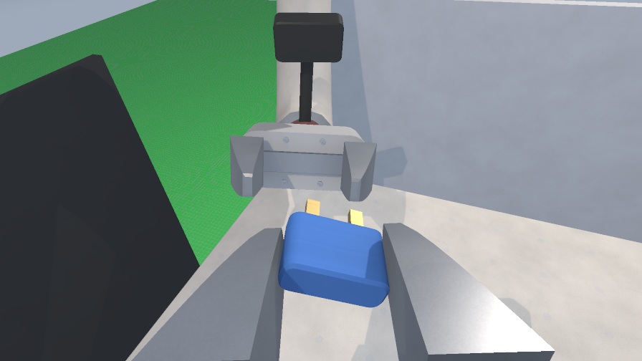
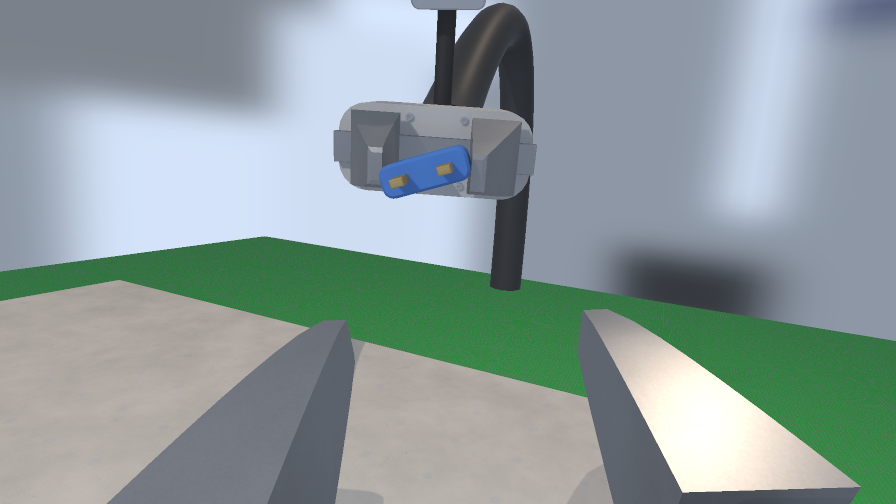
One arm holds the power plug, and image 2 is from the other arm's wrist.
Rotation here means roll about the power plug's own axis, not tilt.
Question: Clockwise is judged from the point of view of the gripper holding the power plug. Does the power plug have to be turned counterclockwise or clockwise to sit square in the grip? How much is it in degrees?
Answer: Counterclockwise, 19°

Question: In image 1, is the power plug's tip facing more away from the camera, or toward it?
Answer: Away

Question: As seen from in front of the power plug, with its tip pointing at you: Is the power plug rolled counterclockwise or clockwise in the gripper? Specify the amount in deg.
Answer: Counterclockwise, 19°

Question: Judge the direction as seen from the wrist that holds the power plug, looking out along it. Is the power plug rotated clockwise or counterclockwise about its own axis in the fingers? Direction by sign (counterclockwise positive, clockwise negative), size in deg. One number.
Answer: -19

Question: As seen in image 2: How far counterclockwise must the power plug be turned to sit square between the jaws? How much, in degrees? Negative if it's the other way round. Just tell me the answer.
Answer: -19
